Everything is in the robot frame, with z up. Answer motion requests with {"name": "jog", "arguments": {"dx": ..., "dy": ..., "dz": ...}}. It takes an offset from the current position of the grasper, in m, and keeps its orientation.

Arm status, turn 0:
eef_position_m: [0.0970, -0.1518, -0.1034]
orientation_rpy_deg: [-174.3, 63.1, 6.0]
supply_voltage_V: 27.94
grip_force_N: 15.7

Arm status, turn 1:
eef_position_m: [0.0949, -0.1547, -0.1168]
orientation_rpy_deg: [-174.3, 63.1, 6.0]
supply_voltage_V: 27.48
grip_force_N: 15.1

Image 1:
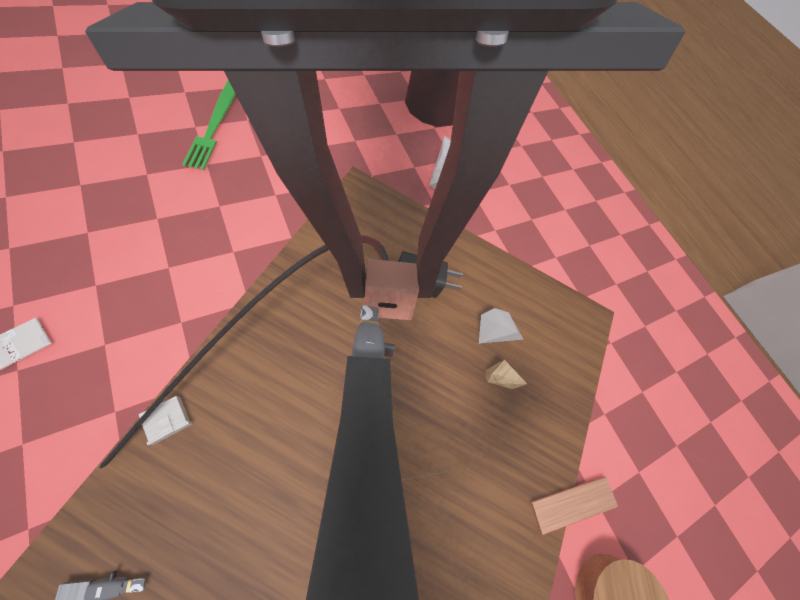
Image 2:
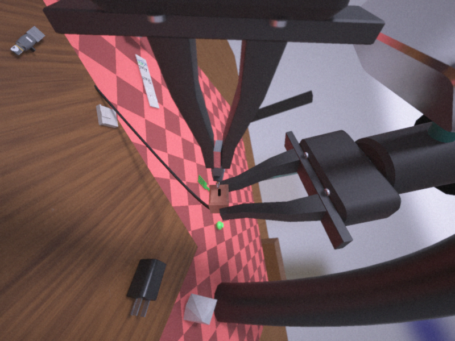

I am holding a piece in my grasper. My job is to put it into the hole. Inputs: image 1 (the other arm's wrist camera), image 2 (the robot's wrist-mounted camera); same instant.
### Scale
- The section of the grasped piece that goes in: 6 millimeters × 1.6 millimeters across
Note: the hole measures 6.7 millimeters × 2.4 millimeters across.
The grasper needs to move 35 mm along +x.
{"name": "jog", "arguments": {"dx": 0.0350, "dy": 0.0000, "dz": 0.0000}}
